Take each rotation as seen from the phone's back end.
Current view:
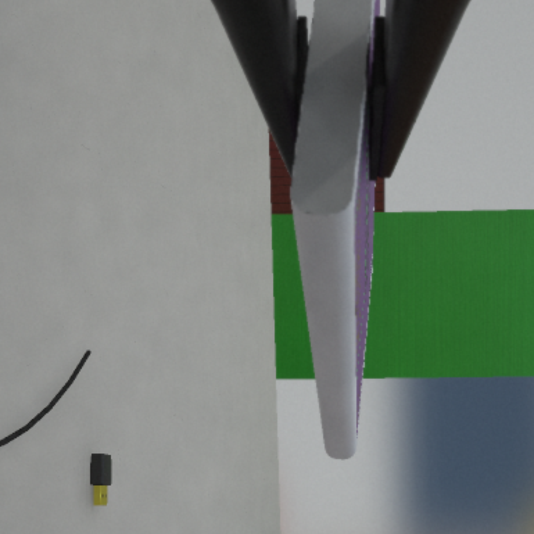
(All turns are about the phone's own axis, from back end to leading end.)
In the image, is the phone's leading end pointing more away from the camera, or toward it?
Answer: away

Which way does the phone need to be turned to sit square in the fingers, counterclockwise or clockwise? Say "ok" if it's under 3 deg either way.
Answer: counterclockwise
